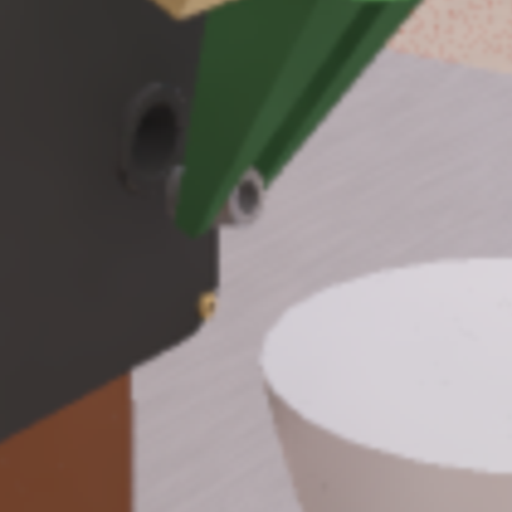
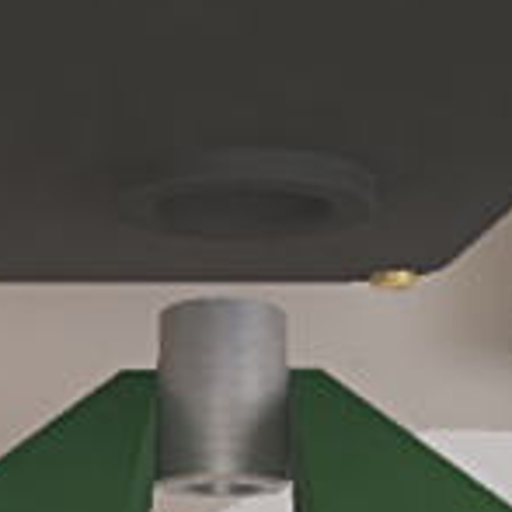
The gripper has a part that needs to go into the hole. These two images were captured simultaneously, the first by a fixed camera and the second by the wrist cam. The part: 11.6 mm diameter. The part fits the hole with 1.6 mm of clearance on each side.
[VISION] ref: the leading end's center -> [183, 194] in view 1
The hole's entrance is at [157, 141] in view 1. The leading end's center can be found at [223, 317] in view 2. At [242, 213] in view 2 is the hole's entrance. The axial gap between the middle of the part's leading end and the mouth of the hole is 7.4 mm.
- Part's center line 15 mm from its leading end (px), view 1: [246, 196]
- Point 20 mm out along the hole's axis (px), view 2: [243, 458]
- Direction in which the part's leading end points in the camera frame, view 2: [0.01, -0.97, 0.26]
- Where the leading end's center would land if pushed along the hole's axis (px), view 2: [223, 237]
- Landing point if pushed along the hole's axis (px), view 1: [152, 186]
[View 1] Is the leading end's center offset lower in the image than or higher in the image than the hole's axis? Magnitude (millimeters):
Lower, 9 mm
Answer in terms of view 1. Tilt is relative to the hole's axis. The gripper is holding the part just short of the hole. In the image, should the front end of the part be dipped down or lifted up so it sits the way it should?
up
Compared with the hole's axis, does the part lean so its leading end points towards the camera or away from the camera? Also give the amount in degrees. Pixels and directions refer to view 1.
Away, 4°
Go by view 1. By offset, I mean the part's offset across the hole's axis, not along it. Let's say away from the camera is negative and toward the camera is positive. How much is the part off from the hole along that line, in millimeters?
-2 mm
